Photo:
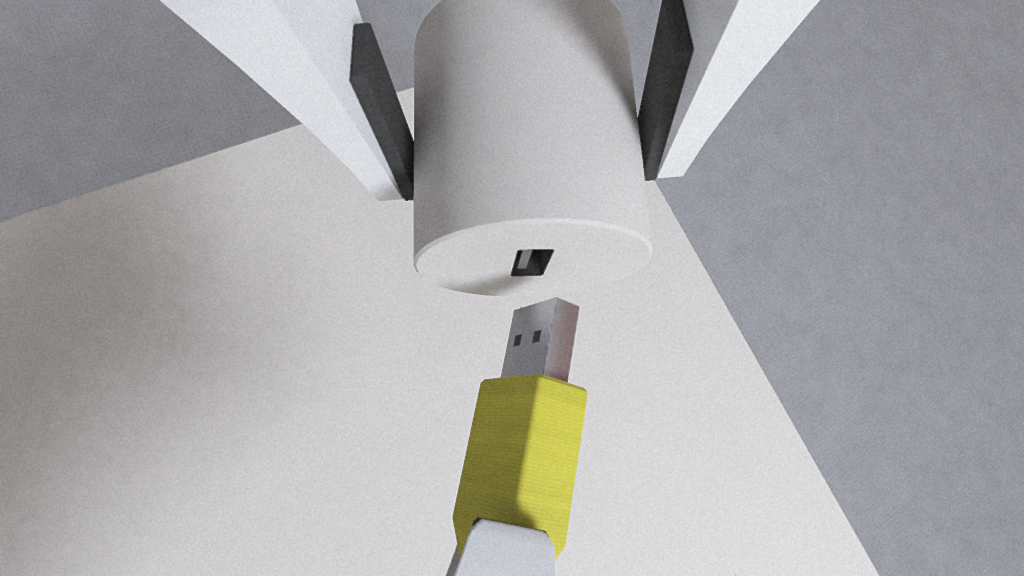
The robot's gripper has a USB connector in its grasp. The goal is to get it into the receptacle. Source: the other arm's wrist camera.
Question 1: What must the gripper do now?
Tilt the USB connector's back end 13 degrees right and 4 degrees farther from the camera, pivoting on its tip. Turn it 27 degrees counterclockwise, as seen from its back end. Move the USB connector 0.0018 m left and 0.0049 m closer to the camera. Then push it straight in.
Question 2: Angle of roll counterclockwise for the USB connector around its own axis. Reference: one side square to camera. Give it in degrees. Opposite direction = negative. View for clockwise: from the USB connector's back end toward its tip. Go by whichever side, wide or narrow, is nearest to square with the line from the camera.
-32
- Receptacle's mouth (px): (531, 263)
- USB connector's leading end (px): (545, 307)
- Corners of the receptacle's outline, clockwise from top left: (517, 249), (555, 248), (542, 275), (509, 276)
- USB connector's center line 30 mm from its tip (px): (508, 512)
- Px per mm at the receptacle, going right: 6.7
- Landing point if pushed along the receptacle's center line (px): (543, 272)
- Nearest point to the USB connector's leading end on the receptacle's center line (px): (533, 300)
